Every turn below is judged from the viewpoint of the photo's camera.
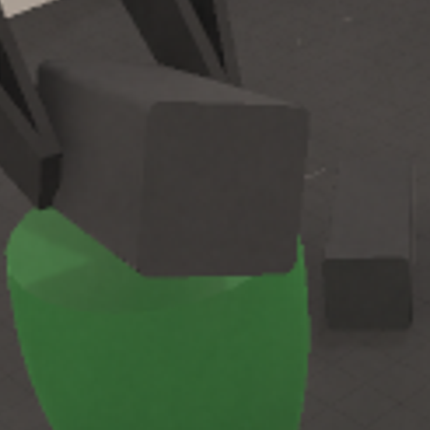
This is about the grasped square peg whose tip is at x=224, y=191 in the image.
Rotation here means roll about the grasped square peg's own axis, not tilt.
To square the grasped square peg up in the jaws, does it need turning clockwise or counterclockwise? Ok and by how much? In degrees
Counterclockwise, 18°
